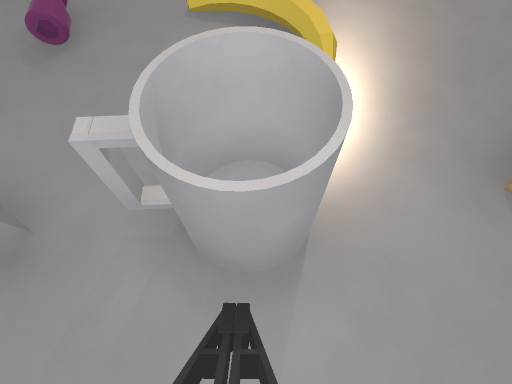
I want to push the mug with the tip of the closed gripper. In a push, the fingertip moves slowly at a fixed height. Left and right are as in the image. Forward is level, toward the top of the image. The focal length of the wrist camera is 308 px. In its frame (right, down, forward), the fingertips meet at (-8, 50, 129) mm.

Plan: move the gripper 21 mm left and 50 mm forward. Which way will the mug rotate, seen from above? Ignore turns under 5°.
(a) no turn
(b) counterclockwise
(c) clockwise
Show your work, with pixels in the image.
The push goes from (236, 311) to (198, 204).
In the image, it goes mostly up.
The center of mass is at (234, 176). Projected to the push's height, it's at (235, 182).
The push's line passes left of the center of mass.
Pushing up, left of the center of mass, turns it clockwise.
Answer: c
